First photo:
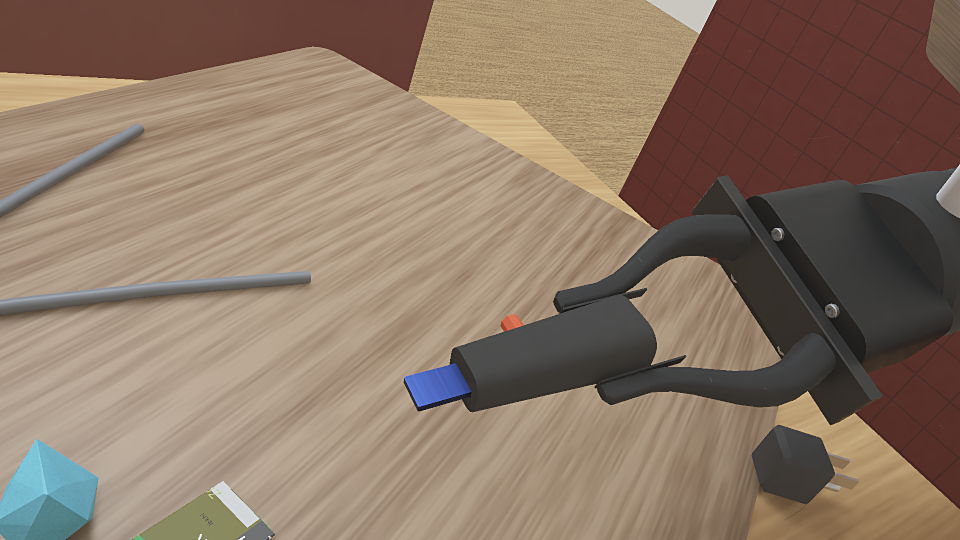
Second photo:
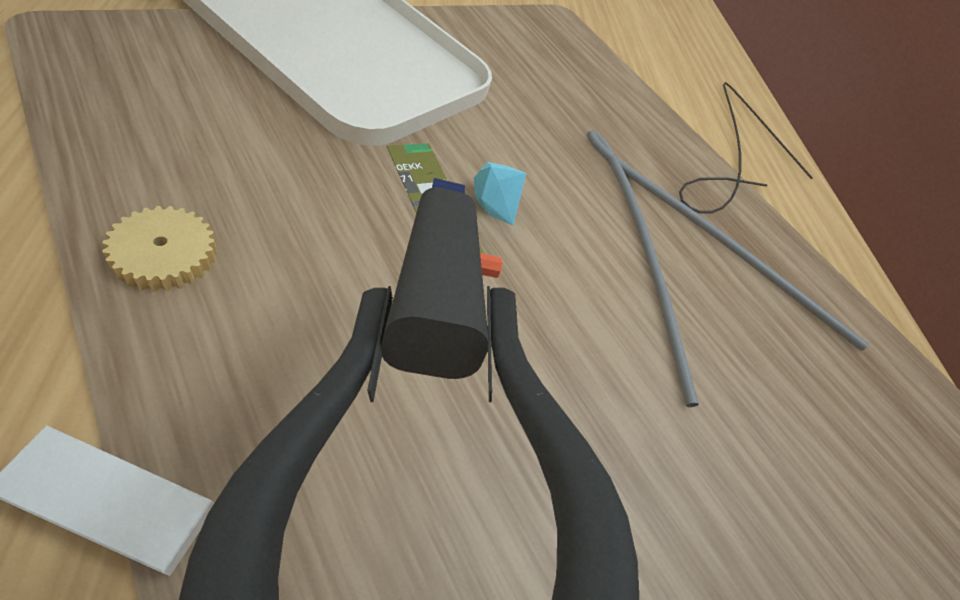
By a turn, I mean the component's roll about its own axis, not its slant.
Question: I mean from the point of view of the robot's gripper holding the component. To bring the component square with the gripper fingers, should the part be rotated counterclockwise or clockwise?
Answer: Counterclockwise

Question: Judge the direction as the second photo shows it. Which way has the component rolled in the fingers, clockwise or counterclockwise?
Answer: Clockwise

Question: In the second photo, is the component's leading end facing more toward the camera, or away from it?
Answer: Away

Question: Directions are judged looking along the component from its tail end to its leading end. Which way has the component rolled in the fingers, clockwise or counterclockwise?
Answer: Clockwise
